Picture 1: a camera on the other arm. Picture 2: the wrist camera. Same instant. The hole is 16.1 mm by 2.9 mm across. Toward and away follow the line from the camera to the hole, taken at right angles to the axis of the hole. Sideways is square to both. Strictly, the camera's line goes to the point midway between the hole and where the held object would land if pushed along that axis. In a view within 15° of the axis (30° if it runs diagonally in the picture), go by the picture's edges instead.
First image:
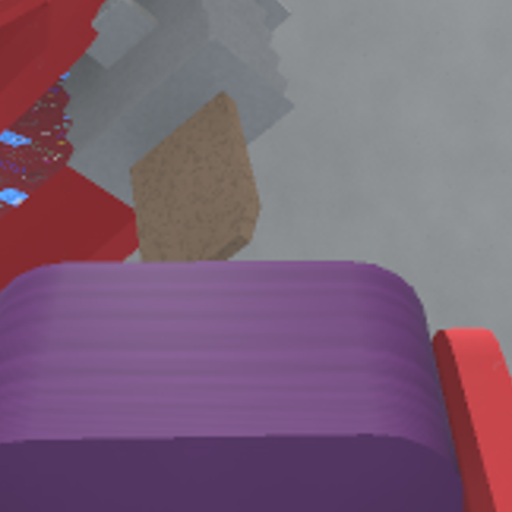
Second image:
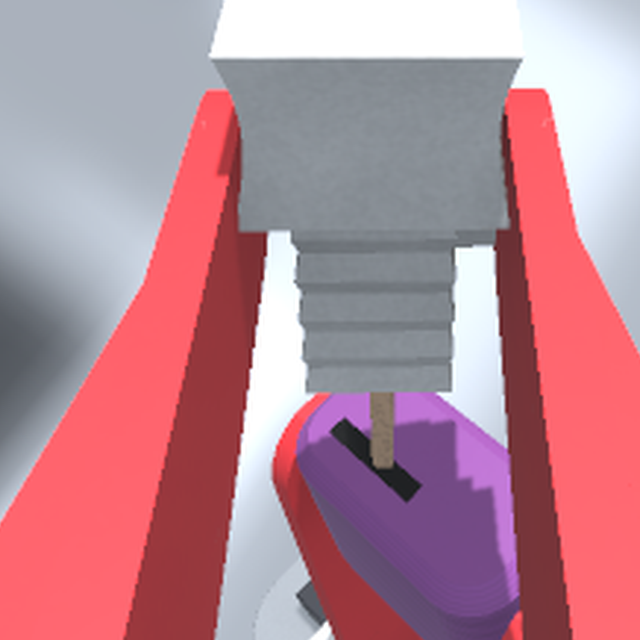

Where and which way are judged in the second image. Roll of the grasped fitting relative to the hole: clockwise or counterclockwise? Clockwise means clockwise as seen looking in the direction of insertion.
clockwise

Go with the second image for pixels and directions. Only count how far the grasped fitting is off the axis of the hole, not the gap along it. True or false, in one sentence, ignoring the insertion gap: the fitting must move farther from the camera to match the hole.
True, it must move farther from the camera.

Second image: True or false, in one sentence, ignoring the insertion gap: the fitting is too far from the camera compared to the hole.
False, it is not too far from the camera.

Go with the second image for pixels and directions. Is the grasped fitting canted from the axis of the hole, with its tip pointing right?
no

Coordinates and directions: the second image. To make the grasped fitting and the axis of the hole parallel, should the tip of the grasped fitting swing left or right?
right
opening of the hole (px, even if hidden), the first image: [272, 354]
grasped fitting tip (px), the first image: [205, 268]
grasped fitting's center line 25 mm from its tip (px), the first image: [180, 126]
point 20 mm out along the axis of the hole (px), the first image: [268, 238]
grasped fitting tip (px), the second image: [385, 423]
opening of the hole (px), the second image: [374, 458]
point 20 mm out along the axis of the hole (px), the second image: [335, 364]
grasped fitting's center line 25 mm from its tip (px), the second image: [381, 282]
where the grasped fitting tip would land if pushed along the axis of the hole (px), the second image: [409, 486]
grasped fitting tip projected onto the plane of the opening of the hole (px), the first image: [202, 352]
